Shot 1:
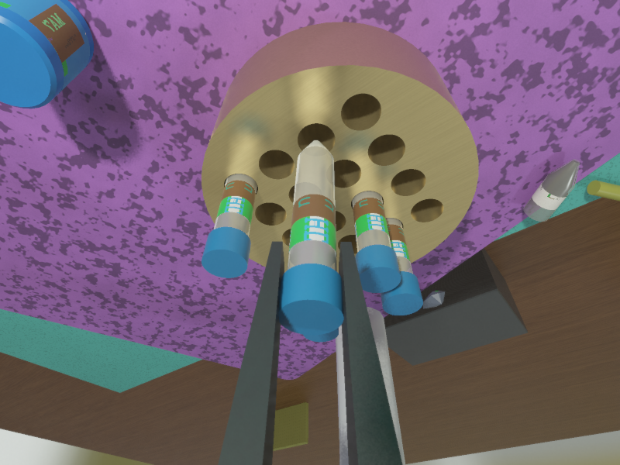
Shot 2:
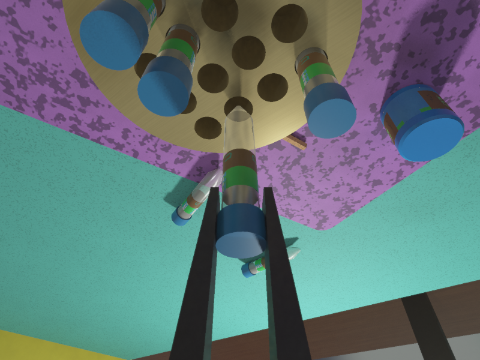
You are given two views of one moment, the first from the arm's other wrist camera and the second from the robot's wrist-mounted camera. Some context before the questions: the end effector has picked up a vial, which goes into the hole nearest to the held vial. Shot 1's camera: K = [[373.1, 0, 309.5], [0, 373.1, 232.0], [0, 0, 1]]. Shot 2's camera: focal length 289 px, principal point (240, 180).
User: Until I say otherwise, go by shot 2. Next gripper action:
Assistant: Move the vial 1.4 mm away from the camera. Then guide it straight in.
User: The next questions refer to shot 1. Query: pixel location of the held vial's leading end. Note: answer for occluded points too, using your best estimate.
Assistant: (316, 143)
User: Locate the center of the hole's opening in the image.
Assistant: (316, 140)
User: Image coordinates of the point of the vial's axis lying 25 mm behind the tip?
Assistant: (315, 172)
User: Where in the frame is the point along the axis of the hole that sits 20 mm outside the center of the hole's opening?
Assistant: (316, 162)
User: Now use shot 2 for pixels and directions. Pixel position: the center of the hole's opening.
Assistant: (238, 109)
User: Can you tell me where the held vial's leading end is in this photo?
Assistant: (238, 108)
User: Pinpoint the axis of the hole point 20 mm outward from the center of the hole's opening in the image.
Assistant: (238, 126)
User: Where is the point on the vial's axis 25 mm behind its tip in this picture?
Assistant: (239, 130)
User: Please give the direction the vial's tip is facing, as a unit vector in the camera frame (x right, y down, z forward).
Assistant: [-0.01, -0.73, 0.69]
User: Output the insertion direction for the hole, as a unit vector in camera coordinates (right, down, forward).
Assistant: [0.01, -0.72, 0.69]
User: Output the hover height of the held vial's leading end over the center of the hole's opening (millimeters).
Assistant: 1.1
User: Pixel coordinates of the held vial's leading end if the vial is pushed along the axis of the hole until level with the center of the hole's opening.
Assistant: (238, 107)
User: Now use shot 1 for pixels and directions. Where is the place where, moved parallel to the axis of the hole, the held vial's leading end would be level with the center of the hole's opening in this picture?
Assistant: (316, 142)
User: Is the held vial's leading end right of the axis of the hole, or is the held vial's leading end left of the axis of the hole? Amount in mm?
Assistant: 0.1 mm left
